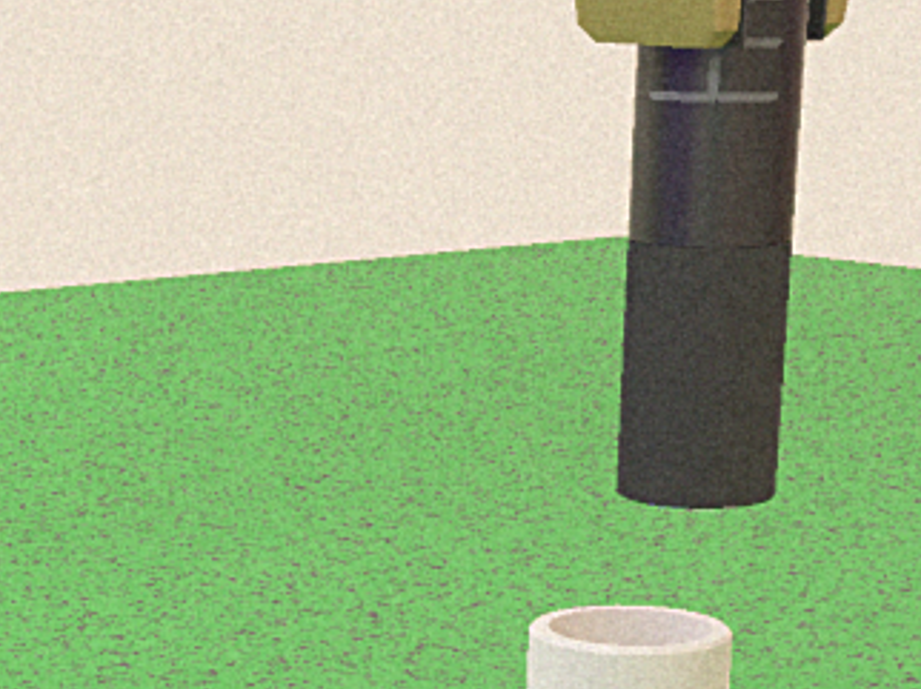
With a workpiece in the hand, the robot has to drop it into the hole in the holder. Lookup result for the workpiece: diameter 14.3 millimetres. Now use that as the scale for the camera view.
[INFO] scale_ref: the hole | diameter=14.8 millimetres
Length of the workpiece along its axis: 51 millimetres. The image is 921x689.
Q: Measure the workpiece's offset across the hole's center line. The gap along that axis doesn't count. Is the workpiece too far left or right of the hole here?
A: right
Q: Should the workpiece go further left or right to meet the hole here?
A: left
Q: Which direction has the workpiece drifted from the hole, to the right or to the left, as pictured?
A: It has drifted to the right.
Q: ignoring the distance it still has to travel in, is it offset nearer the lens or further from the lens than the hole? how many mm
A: further from the lens, 6.1 mm
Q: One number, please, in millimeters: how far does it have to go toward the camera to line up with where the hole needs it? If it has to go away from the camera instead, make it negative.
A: +6.1 mm
